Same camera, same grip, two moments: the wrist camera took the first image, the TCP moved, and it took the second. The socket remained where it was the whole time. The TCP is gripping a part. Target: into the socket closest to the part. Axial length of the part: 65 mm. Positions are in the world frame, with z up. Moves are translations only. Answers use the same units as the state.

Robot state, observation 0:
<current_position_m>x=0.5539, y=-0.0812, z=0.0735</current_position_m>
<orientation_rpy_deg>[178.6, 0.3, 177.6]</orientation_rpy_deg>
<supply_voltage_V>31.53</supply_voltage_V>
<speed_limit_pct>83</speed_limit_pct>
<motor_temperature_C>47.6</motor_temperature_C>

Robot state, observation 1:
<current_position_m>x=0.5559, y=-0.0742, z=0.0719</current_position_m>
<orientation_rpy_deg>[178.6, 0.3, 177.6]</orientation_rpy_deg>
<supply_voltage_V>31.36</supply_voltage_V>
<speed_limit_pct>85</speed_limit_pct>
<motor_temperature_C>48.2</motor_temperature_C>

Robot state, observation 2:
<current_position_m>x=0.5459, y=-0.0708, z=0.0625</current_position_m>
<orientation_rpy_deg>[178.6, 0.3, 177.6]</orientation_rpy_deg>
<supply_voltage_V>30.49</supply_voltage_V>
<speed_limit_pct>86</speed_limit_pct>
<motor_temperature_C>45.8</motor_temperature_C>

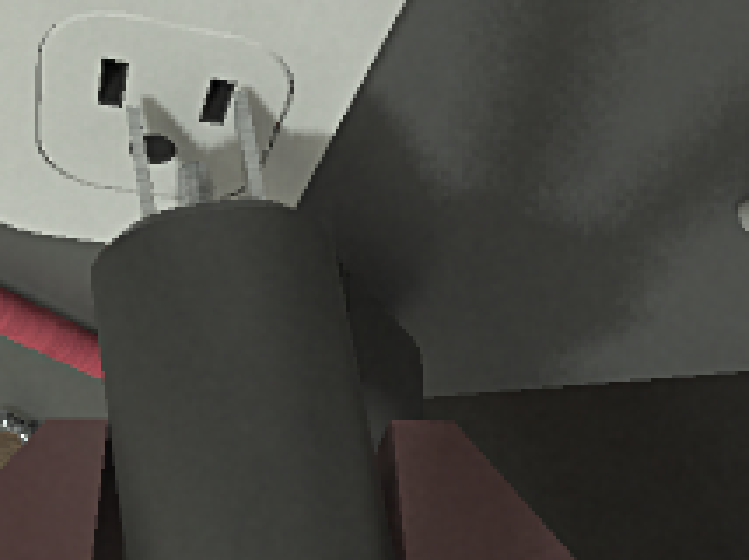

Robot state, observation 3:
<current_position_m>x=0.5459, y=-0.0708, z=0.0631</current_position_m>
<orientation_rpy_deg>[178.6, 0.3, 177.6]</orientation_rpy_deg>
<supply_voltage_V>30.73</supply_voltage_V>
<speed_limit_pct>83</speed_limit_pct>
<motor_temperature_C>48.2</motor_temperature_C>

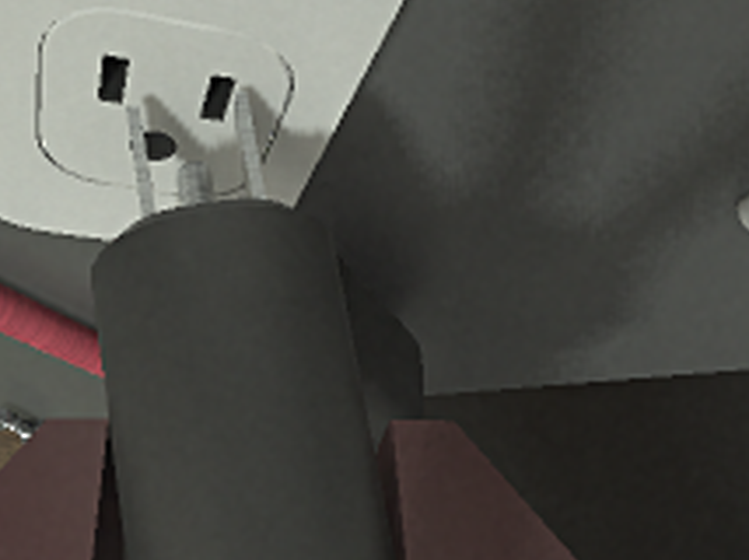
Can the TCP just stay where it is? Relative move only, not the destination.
x=0.0000, y=0.0000, z=0.0000
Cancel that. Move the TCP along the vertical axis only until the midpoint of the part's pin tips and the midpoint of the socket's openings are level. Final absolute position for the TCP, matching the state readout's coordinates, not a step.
x=0.5459, y=-0.0708, z=0.0602
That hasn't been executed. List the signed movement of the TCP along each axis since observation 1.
x=-0.0100, y=0.0034, z=-0.0088
